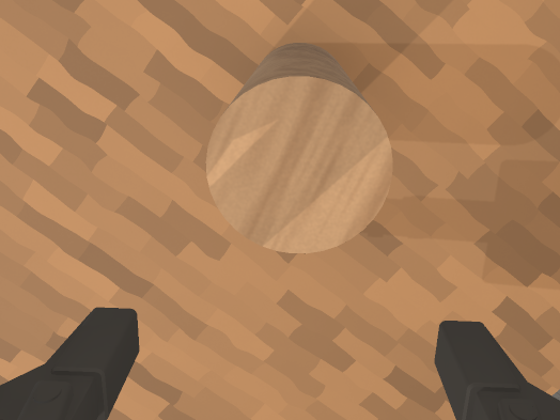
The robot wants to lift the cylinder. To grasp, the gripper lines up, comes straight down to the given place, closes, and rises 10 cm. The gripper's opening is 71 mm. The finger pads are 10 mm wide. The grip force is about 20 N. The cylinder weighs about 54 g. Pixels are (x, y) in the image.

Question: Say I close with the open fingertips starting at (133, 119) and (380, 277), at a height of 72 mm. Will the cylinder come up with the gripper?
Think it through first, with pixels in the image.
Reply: Way in: clear.
The fingers overlap it by 21 mm from their tips.
They meet a corner or a slope.
That's too steep for friction to hold.
Answer: No.
